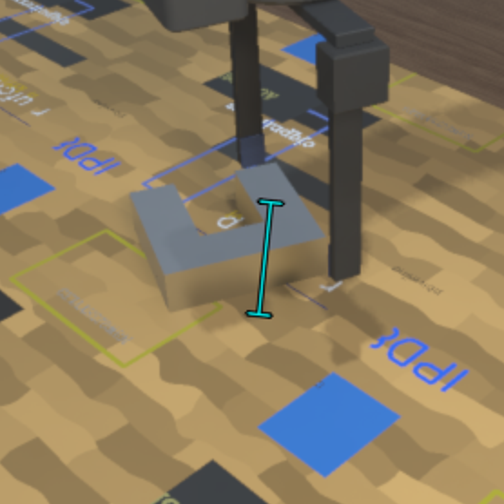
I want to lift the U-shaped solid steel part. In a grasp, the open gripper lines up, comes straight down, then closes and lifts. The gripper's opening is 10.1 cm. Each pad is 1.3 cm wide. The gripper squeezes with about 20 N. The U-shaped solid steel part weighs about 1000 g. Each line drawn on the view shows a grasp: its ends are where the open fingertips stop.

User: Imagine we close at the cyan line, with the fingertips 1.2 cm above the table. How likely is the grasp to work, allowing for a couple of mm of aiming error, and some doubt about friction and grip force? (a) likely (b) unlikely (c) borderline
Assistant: b
